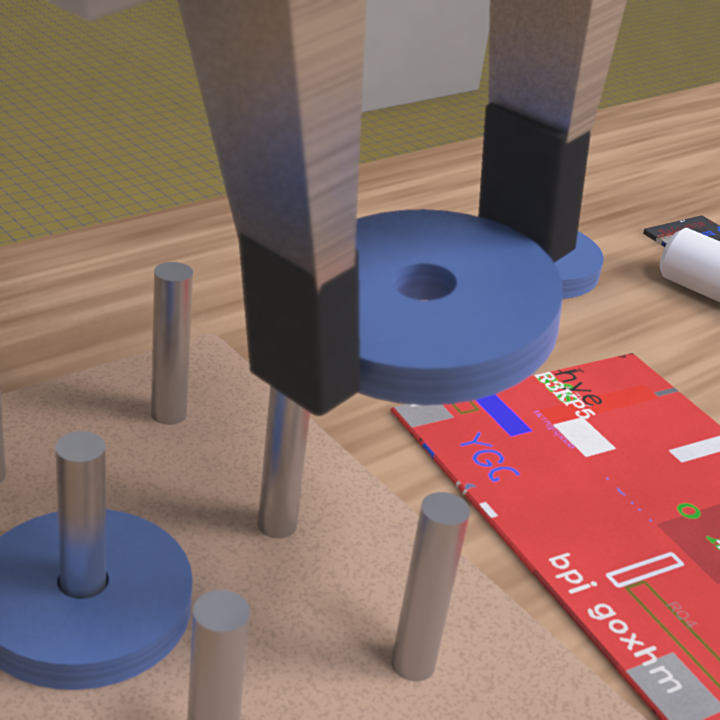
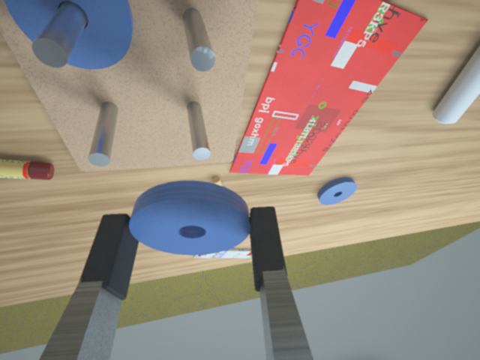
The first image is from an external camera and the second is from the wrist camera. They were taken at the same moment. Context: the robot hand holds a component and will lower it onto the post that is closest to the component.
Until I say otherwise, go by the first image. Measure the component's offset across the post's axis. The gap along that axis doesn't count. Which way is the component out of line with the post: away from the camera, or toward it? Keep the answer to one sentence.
It is out of line toward the camera.
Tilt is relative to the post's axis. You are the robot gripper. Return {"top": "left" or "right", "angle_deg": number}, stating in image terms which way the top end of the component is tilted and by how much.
{"top": "left", "angle_deg": 6}
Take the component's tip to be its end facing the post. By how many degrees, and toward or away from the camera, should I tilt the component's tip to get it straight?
7 degrees, toward the camera.
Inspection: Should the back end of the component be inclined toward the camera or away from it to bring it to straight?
The back end should be inclined 7° away from the camera.
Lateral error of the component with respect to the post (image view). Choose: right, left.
Left
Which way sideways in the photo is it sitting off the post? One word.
left
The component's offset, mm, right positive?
-10.1 mm
